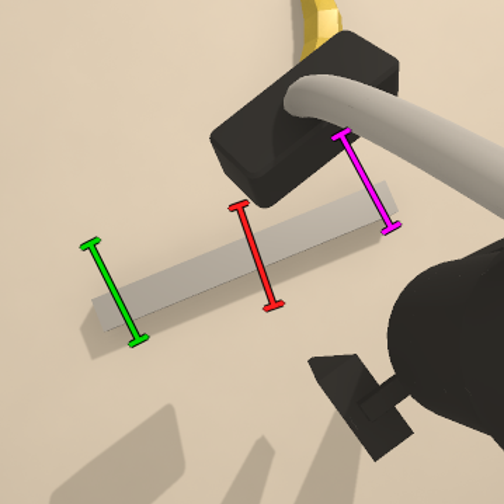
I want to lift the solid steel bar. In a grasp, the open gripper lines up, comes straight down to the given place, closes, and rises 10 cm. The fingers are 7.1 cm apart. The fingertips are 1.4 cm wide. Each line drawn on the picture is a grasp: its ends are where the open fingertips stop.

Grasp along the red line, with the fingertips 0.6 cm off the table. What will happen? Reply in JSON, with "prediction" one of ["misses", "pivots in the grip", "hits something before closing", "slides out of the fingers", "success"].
{"prediction": "success"}
